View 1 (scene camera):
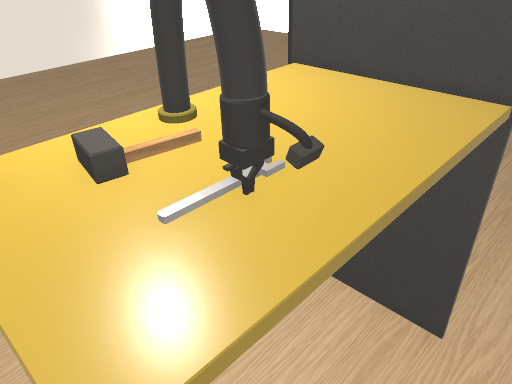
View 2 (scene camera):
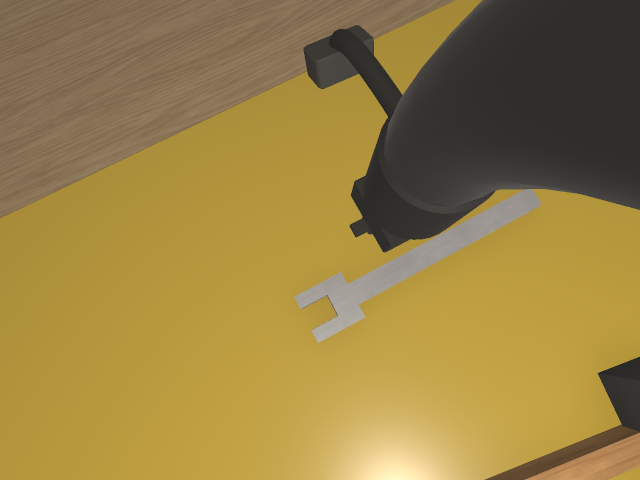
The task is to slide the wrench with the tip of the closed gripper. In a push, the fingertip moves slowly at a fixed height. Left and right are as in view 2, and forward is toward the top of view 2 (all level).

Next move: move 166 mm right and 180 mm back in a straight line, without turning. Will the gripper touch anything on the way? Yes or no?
Yes
